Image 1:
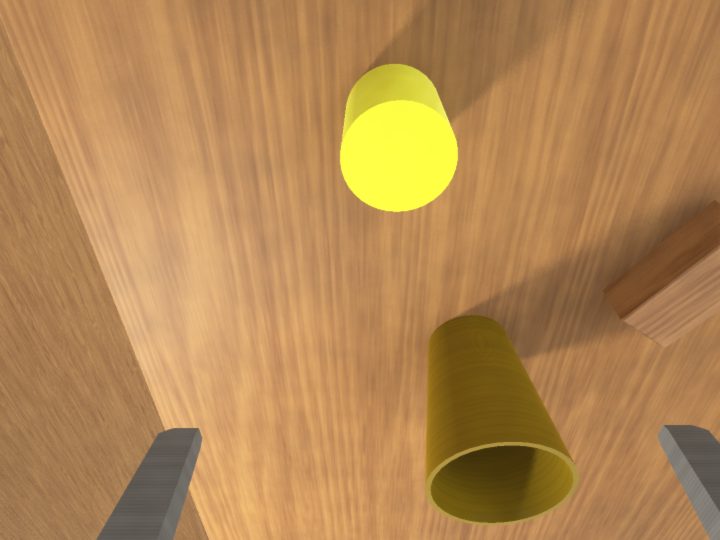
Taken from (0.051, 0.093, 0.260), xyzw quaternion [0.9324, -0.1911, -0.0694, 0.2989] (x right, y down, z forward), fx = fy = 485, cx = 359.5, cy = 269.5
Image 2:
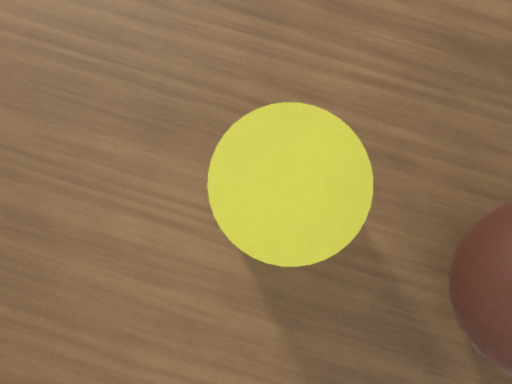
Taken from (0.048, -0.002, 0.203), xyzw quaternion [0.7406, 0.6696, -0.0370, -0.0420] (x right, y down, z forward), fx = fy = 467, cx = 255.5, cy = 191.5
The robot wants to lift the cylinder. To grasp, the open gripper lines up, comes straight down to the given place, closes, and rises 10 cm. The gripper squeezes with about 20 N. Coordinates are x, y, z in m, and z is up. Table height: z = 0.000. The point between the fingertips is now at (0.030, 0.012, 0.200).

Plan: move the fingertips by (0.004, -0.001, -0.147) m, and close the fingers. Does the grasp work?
Yes.
